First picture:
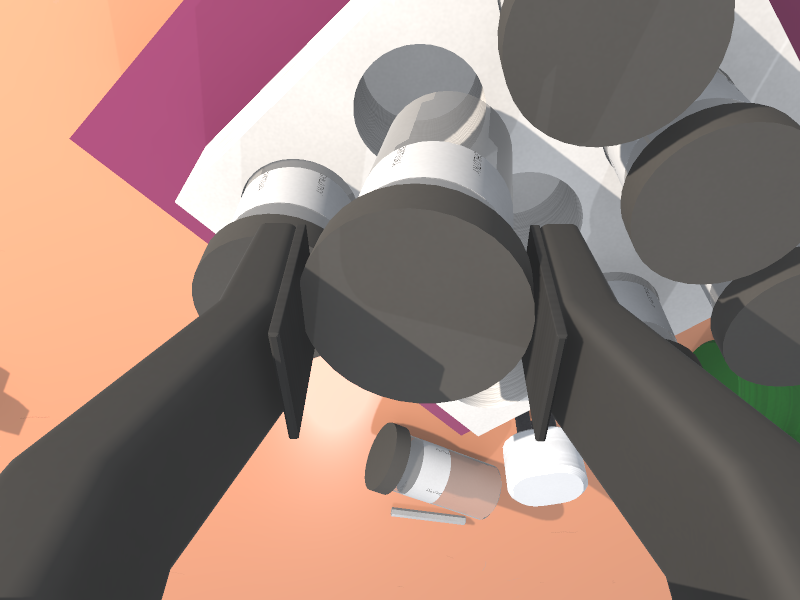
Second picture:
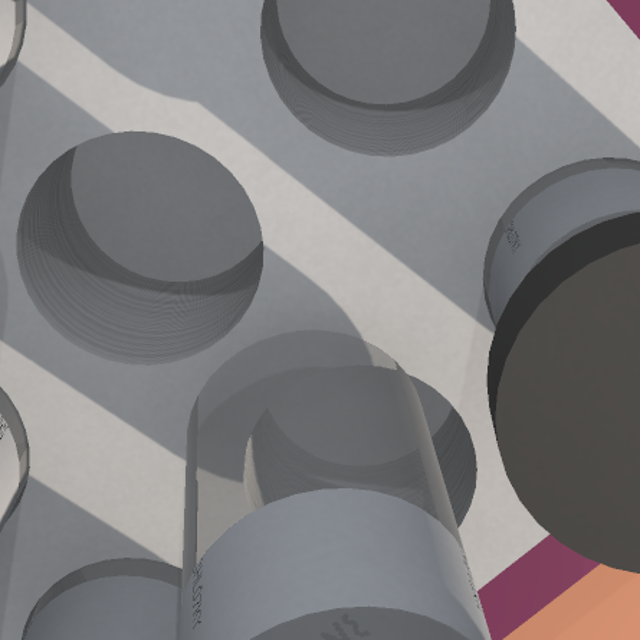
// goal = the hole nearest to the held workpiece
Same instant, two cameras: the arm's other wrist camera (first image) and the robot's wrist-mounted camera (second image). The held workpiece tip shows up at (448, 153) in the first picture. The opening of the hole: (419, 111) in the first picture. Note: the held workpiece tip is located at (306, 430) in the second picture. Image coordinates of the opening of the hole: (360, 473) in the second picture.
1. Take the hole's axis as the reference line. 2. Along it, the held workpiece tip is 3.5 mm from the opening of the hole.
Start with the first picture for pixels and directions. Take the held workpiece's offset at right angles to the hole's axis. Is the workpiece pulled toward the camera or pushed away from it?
pushed

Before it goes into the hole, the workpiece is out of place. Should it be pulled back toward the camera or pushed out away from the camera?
Pulled back

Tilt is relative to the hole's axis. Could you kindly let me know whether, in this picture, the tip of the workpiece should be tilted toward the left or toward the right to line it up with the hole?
The tip should be tilted toward the left.

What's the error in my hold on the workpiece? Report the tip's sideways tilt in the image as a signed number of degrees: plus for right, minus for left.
6.3°

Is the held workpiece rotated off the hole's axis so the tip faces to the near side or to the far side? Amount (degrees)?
6.2 deg to the far side
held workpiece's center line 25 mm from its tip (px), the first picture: (436, 207)
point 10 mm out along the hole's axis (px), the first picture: (419, 134)
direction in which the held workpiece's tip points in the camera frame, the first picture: [0.14, -0.56, 0.82]
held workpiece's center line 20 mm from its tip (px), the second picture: (321, 553)
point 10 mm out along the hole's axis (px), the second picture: (360, 523)
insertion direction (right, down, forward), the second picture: [-0.02, -0.23, 0.97]
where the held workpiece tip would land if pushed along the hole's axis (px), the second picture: (307, 415)
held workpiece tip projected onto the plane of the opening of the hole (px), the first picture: (447, 145)
